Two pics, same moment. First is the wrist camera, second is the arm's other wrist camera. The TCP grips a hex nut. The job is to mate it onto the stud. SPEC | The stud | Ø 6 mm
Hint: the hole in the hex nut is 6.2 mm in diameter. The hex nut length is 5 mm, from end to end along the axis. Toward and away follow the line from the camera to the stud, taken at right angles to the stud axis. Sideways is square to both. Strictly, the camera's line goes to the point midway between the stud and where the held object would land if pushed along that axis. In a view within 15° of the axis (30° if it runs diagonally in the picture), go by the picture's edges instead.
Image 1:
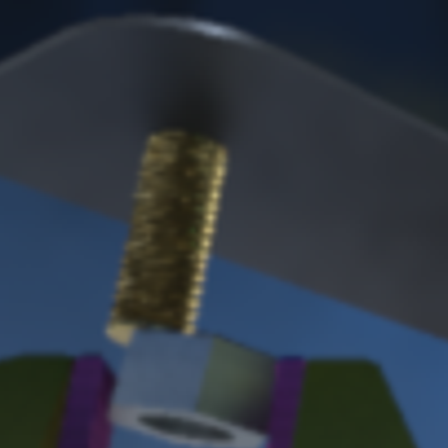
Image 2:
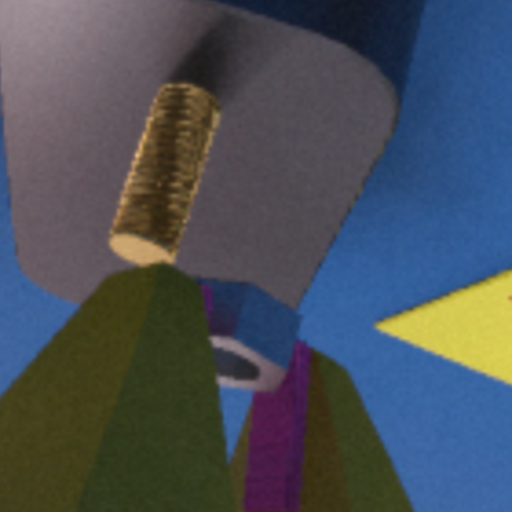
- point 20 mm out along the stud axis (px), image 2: (74, 483)
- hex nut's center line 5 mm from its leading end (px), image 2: (223, 362)
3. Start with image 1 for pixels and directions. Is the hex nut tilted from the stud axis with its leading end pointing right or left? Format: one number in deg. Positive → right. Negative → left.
+4
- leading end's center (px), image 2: (241, 307)
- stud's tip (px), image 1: (148, 339)
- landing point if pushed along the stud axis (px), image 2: (248, 278)
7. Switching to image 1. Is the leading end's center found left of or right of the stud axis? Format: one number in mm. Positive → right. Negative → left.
+3.8
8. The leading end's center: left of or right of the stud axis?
right
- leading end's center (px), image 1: (205, 352)
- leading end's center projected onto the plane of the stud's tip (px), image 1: (212, 314)
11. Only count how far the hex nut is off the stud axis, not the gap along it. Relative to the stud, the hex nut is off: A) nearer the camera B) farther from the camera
A
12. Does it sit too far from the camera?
No.
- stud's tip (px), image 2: (141, 252)
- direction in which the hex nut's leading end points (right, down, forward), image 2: [0.17, -0.79, 0.58]
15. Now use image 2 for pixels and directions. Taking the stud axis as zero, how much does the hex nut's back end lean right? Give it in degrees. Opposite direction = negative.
-3
